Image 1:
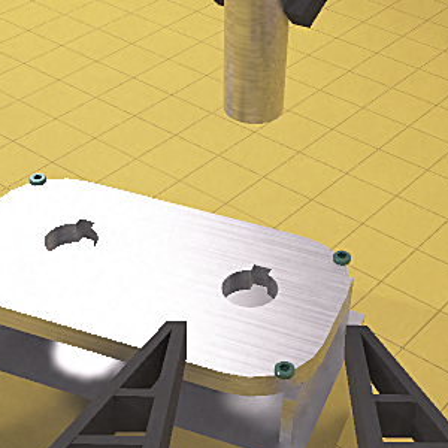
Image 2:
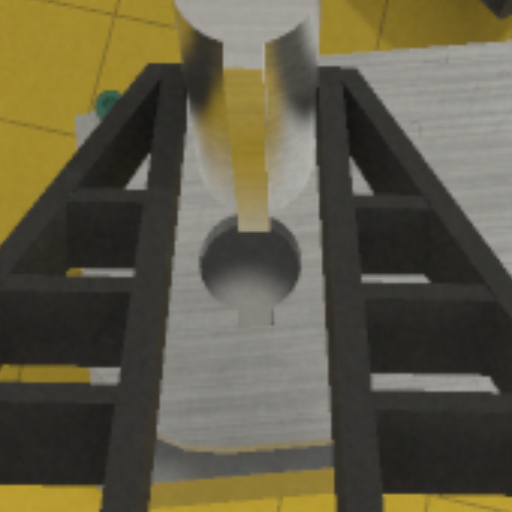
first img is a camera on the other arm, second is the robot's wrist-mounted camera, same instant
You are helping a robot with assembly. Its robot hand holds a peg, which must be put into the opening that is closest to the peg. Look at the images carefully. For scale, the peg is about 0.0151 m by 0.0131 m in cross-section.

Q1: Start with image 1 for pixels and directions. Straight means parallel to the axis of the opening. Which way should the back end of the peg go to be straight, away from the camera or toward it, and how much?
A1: Away from the camera, 2 degrees.
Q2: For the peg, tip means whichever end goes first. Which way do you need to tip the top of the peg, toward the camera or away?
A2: away
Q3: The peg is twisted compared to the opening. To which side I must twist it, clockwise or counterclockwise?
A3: Counterclockwise
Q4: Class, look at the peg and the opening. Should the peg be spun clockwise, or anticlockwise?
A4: anticlockwise
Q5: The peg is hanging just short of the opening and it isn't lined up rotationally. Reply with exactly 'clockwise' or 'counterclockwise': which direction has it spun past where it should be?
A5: clockwise
